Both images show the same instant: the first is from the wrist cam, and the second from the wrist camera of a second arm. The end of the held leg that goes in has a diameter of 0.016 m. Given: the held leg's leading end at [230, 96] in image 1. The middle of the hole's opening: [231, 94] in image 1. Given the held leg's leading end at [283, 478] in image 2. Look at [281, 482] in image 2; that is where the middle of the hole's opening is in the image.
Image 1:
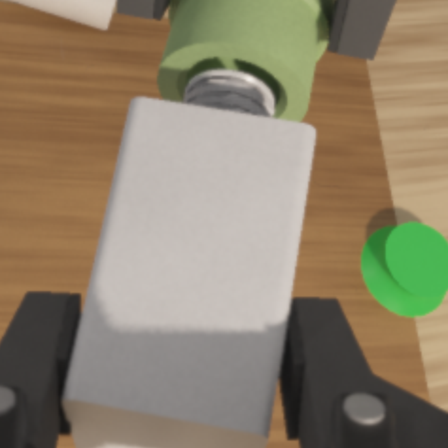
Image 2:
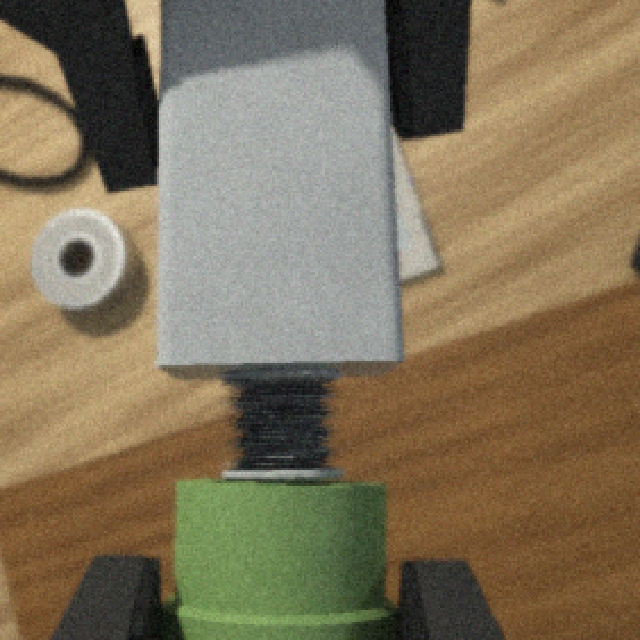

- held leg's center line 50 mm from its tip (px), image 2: [274, 88]
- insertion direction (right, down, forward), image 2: [-0.01, 1.00, -0.05]

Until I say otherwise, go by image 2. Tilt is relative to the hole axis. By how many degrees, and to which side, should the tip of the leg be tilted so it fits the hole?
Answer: 2° to the left
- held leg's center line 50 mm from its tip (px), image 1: [177, 373]
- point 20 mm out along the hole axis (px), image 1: [208, 191]
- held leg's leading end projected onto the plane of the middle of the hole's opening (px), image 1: [230, 94]
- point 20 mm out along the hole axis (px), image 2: [284, 324]

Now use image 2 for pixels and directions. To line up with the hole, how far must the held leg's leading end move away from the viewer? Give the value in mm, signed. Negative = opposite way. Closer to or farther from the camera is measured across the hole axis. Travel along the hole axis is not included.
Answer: -0.1
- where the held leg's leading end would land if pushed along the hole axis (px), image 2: [283, 482]
